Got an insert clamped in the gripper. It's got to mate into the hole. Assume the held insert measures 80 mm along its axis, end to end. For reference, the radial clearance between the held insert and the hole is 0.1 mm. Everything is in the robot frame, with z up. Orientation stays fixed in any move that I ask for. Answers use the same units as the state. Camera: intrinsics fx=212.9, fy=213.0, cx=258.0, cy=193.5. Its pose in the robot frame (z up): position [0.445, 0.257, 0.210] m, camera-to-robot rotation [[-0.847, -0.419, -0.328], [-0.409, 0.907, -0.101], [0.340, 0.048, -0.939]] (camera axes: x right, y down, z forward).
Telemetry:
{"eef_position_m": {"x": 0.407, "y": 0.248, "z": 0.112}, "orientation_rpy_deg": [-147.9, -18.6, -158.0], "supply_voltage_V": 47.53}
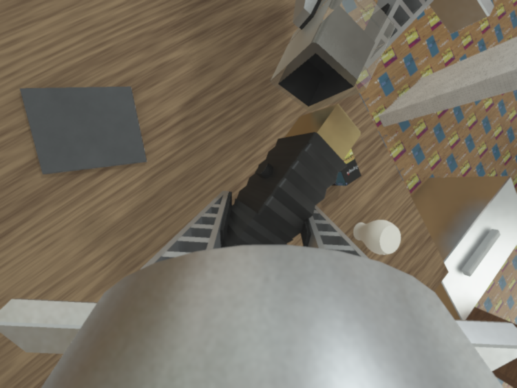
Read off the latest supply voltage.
47.53 V
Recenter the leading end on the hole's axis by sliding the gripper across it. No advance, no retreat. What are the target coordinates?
{"x": 0.427, "y": 0.249, "z": 0.124}
